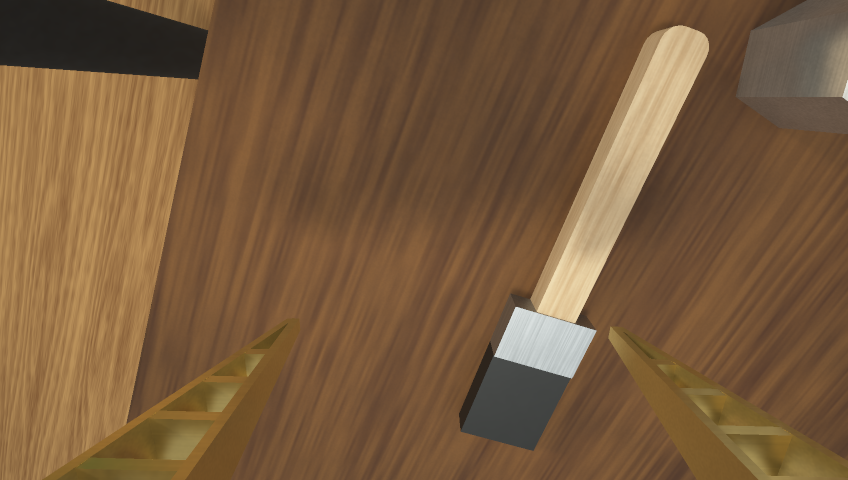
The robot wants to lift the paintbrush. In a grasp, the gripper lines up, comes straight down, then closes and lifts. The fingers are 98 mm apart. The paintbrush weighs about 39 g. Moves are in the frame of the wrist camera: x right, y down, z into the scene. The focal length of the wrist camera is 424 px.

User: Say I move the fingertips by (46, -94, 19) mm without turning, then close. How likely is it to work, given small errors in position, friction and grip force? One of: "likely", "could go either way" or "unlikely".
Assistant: likely

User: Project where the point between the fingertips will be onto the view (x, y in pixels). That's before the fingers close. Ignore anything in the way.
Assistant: (577, 56)

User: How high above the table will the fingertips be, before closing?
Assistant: 9 mm
